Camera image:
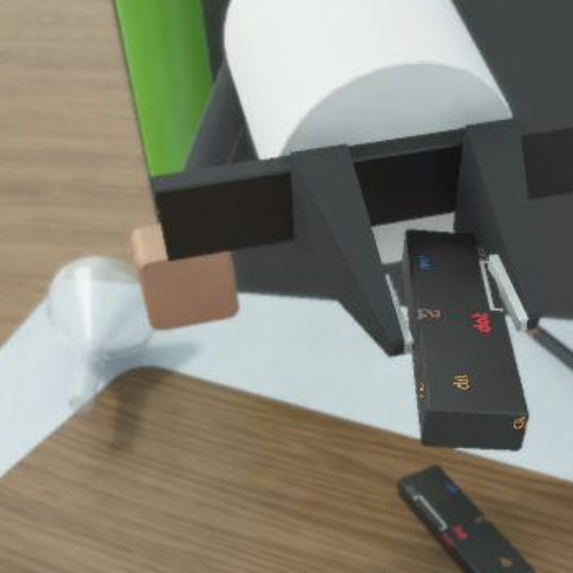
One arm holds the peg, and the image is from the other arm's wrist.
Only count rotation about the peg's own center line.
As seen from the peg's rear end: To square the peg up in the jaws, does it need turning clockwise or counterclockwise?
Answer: clockwise
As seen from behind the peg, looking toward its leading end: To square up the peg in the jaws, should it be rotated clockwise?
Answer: yes
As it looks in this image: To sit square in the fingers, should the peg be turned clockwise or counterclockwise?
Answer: counterclockwise
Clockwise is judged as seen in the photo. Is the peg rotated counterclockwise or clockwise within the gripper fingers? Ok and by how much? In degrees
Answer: clockwise, 8 degrees
